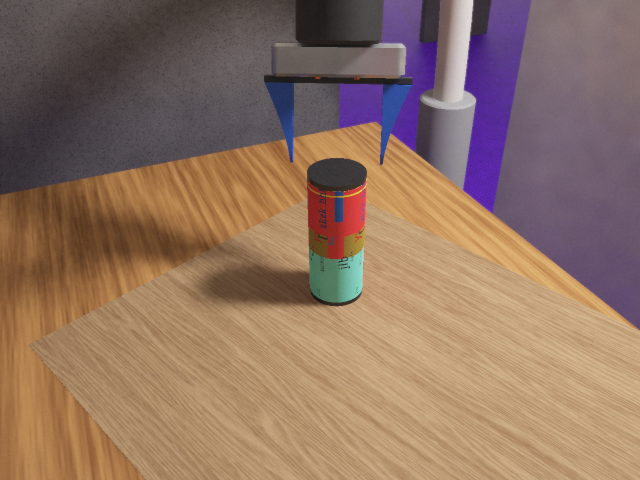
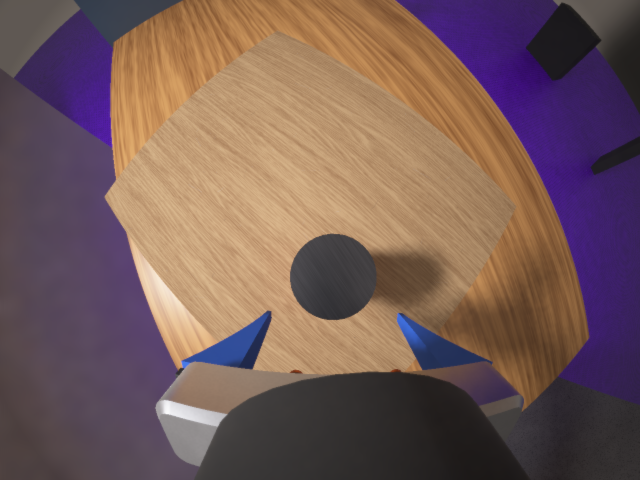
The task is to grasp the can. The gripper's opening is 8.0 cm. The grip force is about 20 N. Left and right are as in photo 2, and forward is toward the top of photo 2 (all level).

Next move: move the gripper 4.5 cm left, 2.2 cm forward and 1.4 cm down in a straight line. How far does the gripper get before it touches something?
About 2.2 cm
